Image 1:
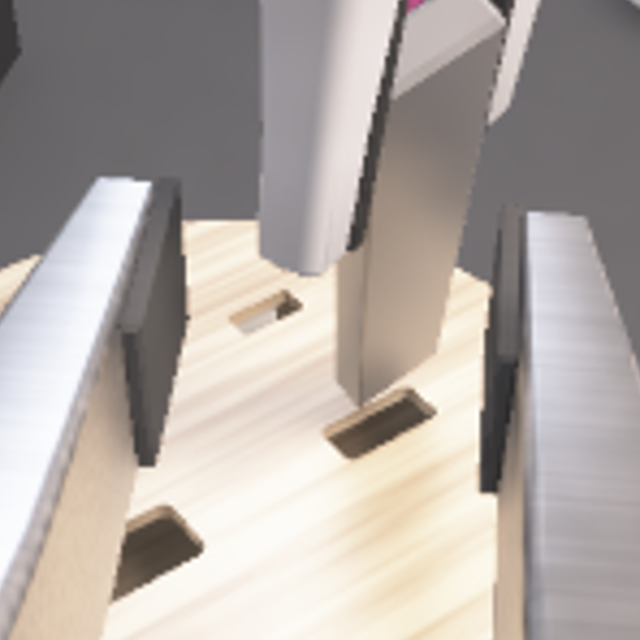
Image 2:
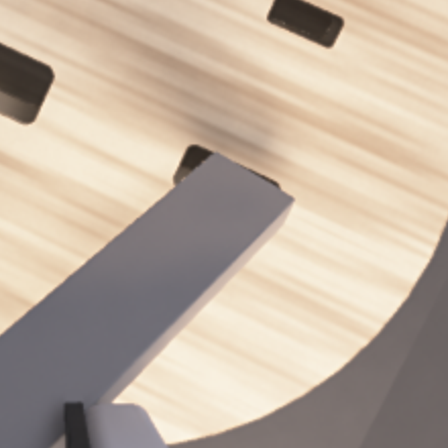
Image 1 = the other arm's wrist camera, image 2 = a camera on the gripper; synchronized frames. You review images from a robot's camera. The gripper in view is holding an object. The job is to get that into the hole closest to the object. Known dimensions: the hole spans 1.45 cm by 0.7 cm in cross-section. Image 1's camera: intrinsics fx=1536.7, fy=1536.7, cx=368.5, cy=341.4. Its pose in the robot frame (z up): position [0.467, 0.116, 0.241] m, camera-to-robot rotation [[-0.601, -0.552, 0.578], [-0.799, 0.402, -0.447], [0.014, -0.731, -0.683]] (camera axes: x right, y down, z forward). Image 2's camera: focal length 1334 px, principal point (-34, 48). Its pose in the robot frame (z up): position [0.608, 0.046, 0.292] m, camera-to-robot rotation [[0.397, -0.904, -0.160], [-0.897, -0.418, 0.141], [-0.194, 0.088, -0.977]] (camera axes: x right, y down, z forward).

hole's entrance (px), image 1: (379, 422)
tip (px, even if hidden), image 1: (386, 366)
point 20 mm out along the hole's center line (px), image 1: (382, 305)
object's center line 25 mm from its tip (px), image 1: (393, 299)
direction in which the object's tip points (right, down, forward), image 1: [-0.02, 0.31, 0.95]
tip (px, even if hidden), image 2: (250, 186)
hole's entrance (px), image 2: (226, 184)
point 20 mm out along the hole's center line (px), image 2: (225, 213)
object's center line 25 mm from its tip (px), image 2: (167, 265)
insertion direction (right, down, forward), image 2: [0.19, -0.09, 0.98]
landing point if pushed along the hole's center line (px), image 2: (250, 177)
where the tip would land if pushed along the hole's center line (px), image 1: (385, 403)
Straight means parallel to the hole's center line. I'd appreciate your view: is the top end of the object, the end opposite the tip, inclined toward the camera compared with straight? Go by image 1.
Yes
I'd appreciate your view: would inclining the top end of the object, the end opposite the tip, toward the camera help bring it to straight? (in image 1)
No
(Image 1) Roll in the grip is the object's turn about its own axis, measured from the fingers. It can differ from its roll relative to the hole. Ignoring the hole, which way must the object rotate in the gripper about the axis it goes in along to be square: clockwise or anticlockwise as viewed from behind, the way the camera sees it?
anticlockwise
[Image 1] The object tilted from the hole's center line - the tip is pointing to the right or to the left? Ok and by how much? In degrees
1 degree left
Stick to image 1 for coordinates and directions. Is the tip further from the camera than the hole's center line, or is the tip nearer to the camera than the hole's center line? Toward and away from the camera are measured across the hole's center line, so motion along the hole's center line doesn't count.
further
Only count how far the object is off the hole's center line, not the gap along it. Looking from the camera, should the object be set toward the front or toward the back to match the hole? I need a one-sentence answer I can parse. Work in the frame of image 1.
It should be set toward the front.
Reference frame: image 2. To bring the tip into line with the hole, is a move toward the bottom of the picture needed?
yes
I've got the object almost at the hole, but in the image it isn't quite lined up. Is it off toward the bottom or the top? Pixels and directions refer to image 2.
top
